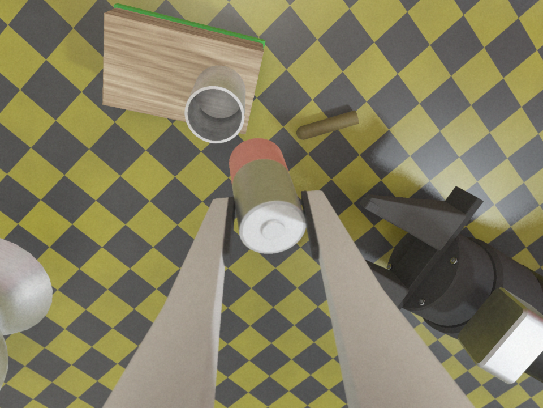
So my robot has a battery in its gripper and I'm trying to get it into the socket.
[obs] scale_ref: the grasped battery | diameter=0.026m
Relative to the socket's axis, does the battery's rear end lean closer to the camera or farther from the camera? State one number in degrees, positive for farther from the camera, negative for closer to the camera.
3

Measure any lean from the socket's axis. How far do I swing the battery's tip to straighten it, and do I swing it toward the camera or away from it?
3°, away from the camera

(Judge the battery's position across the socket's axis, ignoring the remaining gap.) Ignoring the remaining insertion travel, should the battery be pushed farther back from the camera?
No.

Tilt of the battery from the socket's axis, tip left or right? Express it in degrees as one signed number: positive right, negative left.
-7

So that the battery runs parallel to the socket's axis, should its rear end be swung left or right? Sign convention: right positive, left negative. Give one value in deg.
-7

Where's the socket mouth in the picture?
(214, 115)

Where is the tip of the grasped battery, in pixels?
(256, 162)

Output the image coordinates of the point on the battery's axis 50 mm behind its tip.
(273, 229)

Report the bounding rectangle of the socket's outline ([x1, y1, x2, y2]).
[187, 89, 241, 140]

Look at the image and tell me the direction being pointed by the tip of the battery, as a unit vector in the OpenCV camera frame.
[-0.16, -0.59, 0.79]

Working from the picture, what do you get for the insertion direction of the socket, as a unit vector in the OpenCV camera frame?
[-0.04, -0.54, 0.84]

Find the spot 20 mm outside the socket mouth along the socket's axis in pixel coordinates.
(211, 130)

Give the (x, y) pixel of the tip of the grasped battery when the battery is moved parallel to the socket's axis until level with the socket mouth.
(255, 136)

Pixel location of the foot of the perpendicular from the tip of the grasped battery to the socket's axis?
(209, 140)

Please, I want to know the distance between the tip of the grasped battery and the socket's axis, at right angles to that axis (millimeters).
24.4 mm
